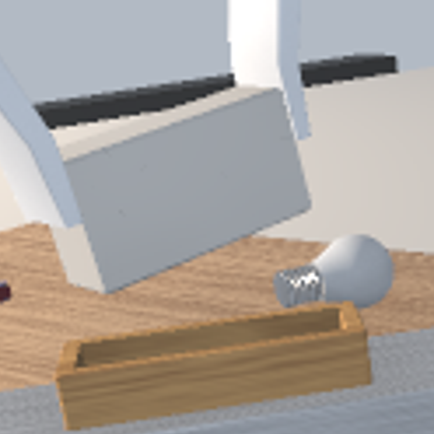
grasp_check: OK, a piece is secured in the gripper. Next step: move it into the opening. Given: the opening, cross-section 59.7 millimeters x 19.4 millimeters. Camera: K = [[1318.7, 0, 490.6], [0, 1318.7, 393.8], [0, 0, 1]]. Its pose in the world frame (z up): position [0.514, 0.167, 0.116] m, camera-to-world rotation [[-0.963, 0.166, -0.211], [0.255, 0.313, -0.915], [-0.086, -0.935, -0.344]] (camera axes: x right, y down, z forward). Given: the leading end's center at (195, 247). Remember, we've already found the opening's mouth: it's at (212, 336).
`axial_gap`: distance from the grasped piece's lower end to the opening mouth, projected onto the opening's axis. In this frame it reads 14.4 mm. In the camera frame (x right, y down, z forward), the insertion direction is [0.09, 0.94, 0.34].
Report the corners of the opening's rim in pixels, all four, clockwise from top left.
(80, 343), (338, 306), (347, 329), (73, 368)
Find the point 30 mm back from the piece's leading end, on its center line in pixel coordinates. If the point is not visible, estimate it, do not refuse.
(159, 126)
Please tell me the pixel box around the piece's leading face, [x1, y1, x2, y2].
[75, 205, 307, 295]
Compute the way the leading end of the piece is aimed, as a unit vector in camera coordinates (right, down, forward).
[0.19, 0.89, 0.41]
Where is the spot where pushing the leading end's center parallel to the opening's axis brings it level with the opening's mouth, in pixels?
(204, 304)
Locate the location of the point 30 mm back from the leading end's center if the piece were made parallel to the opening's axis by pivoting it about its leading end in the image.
(174, 123)
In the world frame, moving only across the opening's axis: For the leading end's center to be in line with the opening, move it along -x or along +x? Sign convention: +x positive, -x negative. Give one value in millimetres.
0.0
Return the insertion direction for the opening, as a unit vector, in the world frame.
[0.00, 0.00, -1.00]
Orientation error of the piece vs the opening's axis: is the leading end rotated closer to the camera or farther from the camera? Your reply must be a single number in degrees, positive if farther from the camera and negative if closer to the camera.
3
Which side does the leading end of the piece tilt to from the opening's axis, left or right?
Right
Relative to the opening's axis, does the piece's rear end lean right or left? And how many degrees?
Left, 7°
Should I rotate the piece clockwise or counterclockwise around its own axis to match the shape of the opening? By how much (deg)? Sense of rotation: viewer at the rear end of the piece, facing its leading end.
Clockwise, 30°
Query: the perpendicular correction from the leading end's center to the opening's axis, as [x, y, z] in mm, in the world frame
[0.0, 29.2, 0.0]
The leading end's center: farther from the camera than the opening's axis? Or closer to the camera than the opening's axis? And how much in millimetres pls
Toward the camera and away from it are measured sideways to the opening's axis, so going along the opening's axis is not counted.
Unclear from this view: probably between 23.0 mm farther and 35.0 mm farther. I'd look again from closer, or from another side.
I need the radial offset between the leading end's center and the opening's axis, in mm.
29.2 mm
